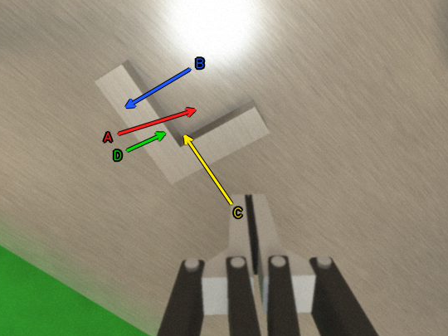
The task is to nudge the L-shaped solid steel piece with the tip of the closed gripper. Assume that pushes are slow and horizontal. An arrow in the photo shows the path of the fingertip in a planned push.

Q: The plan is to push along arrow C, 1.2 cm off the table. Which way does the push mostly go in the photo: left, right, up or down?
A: up

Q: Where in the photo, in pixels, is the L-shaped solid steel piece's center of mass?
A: (180, 129)

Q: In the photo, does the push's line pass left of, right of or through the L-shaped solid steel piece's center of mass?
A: Through it

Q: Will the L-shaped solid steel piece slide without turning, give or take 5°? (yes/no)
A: yes
